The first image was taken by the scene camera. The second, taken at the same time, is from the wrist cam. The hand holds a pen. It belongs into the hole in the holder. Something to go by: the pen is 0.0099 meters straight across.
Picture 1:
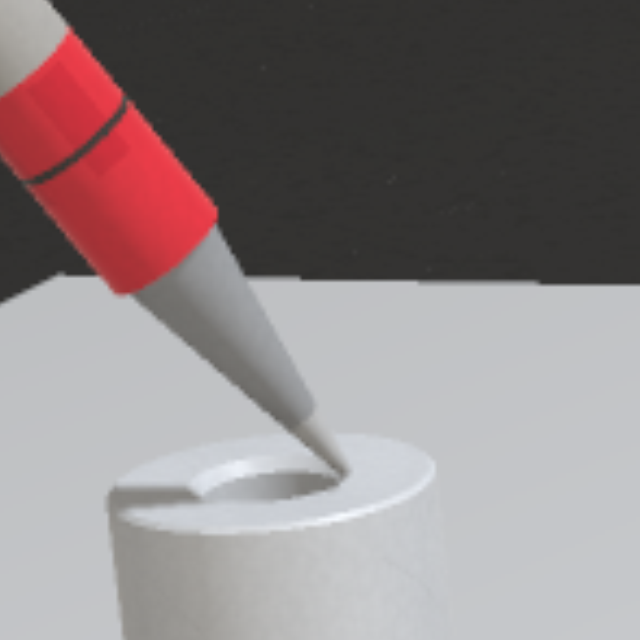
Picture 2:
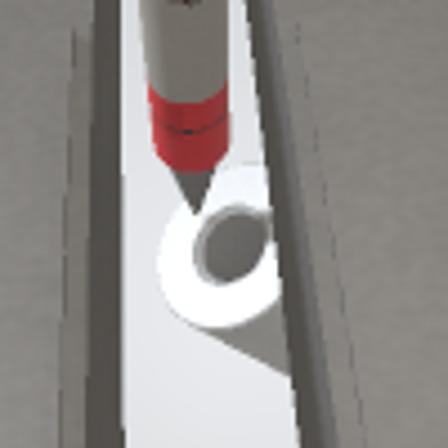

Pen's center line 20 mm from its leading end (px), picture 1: [180, 270]
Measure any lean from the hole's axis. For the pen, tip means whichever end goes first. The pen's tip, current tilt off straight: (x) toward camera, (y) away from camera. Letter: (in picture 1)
y
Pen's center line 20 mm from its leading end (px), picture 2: [192, 146]
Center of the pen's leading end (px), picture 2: [196, 212]
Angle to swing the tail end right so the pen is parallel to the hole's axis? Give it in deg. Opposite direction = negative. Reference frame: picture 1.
31
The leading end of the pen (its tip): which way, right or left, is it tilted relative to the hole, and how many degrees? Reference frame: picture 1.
Right, 31°
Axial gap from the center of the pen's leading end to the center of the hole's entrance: 1.4 mm
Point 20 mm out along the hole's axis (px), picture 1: [239, 222]
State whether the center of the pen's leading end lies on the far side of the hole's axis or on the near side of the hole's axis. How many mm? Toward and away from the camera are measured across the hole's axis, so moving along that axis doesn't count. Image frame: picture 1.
Near side, 4.8 mm
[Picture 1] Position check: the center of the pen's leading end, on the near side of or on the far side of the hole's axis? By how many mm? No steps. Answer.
Near side, 4.8 mm
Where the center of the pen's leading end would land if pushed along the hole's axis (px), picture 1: [347, 488]
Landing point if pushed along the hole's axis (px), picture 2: [201, 215]
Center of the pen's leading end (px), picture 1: [345, 470]
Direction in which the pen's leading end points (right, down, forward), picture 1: [0.63, 0.76, 0.15]
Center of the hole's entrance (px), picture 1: [269, 478]
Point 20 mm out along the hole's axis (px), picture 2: [146, 191]
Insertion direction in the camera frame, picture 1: [0.13, 0.98, 0.14]
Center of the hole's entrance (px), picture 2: [230, 244]
